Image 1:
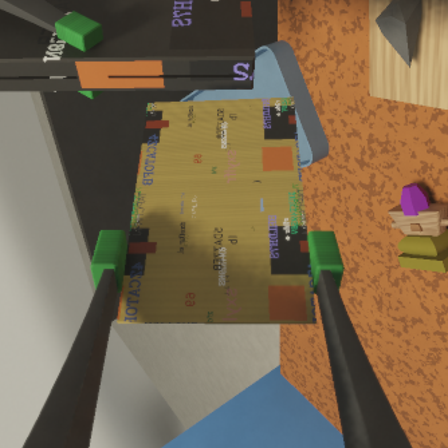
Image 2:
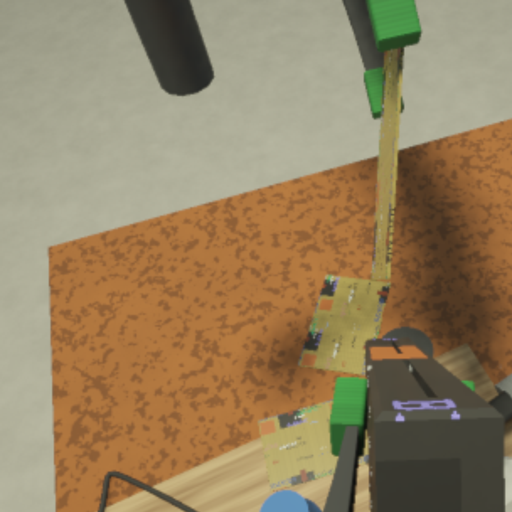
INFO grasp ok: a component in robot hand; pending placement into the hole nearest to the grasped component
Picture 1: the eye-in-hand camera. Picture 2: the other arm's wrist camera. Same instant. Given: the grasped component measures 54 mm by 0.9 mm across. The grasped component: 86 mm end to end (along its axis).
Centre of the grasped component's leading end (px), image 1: (219, 100)
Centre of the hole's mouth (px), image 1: (175, 76)
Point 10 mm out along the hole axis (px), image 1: (173, 92)
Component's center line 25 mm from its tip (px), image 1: (218, 151)
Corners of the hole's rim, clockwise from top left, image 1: (110, 75), (240, 74), (240, 77), (110, 78)
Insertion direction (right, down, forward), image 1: [0.02, -0.77, 0.64]
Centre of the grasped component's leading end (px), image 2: (379, 279)
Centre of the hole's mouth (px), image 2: (394, 345)
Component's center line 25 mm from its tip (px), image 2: (384, 200)
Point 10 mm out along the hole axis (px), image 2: (393, 311)
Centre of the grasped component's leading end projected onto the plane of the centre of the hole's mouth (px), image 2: (381, 341)
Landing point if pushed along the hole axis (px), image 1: (219, 68)
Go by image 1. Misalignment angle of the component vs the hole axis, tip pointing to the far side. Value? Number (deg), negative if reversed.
-5
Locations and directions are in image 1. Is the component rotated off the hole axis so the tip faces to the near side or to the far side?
Near side
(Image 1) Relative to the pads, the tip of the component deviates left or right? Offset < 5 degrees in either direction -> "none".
none
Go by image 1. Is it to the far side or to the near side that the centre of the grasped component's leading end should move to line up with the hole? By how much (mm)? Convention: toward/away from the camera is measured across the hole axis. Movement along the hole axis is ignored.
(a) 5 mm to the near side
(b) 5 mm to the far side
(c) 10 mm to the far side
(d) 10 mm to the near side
b
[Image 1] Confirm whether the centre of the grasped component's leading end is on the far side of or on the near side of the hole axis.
Near side
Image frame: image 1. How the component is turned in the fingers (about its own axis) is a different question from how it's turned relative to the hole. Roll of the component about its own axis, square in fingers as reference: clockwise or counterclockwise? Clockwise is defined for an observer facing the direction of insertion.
Counterclockwise
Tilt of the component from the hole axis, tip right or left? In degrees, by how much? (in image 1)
1 degree right
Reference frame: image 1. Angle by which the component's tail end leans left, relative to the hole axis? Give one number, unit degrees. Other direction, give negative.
+1
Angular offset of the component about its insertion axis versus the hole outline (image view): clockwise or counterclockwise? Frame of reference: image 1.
counterclockwise
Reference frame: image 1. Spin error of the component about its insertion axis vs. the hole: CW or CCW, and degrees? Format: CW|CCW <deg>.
CCW 4
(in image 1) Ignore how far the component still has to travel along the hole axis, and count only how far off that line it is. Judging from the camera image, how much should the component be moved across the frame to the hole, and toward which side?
18 mm toward the left
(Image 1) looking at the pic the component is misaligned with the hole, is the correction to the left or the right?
to the left
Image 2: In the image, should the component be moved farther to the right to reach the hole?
Yes
